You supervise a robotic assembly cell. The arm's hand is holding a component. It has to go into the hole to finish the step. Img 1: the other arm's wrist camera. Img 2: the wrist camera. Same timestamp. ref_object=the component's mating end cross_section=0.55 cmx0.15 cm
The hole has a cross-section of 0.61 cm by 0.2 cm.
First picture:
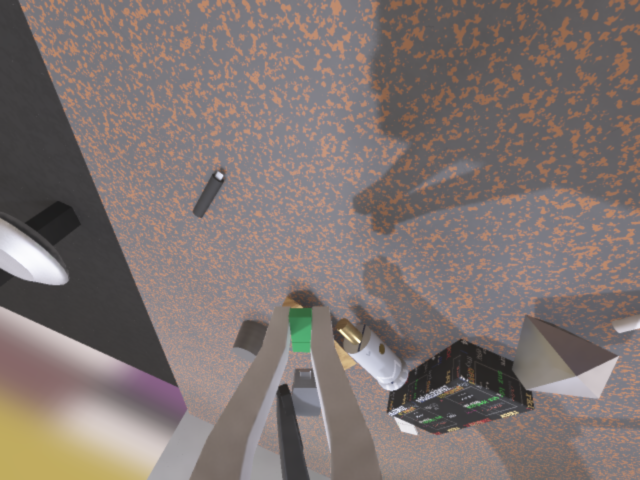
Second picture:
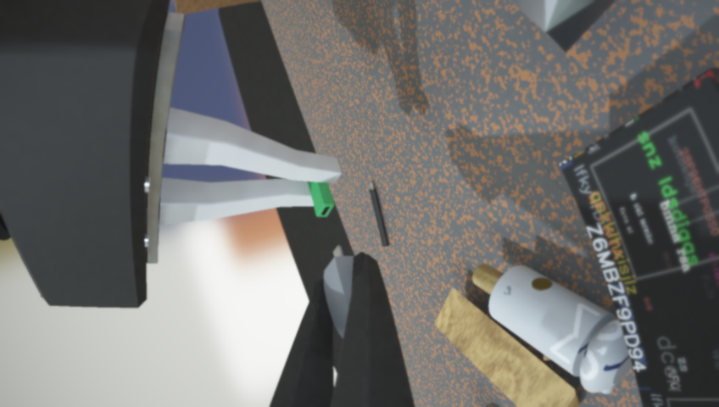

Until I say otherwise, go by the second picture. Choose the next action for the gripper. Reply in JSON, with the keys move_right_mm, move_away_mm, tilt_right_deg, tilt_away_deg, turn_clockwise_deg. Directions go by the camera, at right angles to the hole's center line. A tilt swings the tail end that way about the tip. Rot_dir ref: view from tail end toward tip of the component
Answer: {"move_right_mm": 0.0, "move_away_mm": -0.1, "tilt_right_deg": 0, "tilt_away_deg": 0, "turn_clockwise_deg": 0}

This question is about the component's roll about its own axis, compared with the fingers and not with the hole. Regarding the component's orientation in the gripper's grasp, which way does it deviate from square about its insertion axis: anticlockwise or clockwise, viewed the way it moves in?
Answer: Anticlockwise
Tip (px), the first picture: [305, 370]
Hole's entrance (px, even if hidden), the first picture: [303, 347]
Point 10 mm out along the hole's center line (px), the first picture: [304, 360]
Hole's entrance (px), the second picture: [325, 210]
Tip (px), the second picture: [336, 248]
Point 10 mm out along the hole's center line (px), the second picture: [331, 230]
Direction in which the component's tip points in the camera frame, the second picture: [-0.28, -0.80, 0.53]
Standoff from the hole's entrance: 18.6 mm
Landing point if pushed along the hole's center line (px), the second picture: [325, 211]
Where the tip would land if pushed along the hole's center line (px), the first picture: [303, 347]
